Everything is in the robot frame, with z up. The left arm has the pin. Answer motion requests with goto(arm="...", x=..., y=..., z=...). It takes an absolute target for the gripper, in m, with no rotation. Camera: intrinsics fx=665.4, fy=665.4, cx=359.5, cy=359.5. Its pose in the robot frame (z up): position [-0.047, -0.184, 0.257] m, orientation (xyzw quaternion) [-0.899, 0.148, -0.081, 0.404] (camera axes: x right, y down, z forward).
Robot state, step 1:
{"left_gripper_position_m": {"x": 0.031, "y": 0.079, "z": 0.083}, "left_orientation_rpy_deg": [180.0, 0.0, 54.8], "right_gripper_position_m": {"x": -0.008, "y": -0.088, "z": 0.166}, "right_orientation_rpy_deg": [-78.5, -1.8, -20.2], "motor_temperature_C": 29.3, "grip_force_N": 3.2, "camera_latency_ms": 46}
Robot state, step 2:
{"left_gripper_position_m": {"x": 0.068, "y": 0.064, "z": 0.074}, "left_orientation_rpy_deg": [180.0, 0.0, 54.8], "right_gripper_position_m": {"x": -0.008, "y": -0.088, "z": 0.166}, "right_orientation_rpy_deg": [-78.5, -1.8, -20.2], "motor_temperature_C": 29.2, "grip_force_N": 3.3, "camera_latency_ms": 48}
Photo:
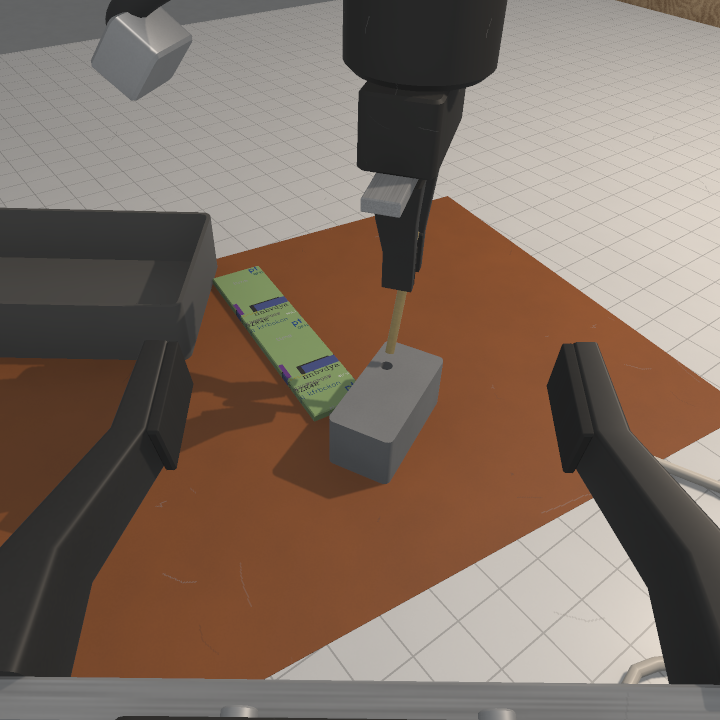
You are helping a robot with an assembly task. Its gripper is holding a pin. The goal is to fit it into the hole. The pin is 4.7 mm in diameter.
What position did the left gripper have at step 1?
{"x": 0.031, "y": 0.079, "z": 0.083}

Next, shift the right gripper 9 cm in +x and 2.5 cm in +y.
goto(arm="right", x=0.082, y=-0.063, z=0.166)
